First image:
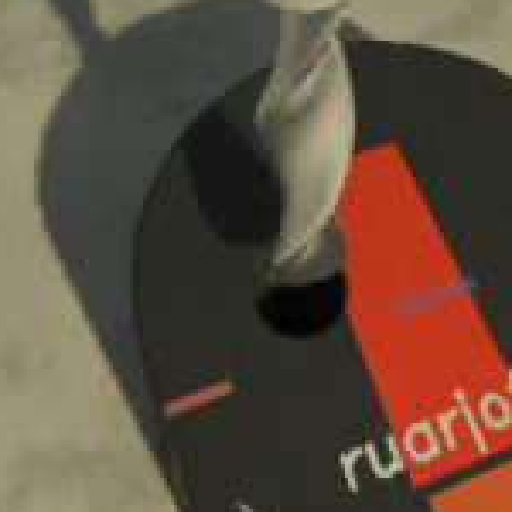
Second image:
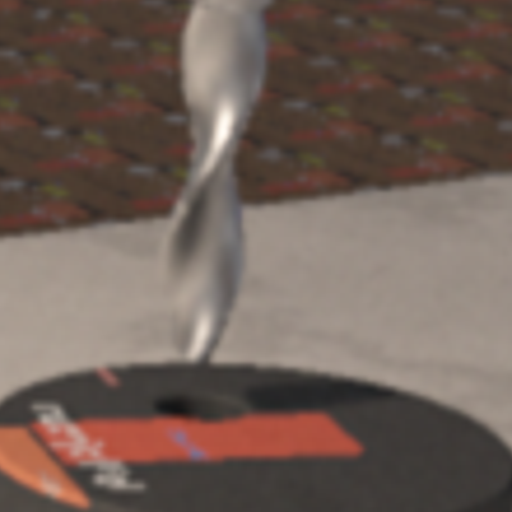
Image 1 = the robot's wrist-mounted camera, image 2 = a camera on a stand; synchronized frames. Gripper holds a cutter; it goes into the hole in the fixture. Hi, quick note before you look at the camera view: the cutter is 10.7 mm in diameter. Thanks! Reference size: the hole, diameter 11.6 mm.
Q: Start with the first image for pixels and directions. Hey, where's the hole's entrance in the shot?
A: (299, 286)
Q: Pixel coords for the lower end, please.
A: (302, 264)
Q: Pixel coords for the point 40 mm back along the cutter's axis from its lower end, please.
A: (304, 17)
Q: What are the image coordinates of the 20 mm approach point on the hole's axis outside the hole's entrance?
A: (298, 191)
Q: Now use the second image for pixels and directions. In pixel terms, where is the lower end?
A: (192, 348)
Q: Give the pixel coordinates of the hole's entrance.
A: (201, 407)
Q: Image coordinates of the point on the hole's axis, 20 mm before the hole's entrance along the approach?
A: (209, 254)
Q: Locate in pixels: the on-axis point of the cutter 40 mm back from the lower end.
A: (225, 42)
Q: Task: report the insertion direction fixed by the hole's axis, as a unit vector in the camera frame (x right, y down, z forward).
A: [-0.04, 0.99, 0.10]
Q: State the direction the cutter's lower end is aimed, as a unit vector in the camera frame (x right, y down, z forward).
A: [-0.09, 0.99, 0.12]
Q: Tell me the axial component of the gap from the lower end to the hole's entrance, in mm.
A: 7.8 mm
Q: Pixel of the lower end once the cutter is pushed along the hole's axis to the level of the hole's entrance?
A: (189, 407)
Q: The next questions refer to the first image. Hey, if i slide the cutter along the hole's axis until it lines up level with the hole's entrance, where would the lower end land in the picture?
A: (302, 298)
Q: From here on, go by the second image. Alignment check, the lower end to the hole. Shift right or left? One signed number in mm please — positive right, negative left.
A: +1.6
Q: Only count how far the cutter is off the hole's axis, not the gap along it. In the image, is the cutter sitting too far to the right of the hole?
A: No
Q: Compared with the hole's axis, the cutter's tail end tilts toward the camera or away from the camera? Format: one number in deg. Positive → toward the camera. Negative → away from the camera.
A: +0.4
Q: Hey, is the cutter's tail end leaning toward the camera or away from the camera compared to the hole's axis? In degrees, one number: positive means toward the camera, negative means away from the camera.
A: +0.4
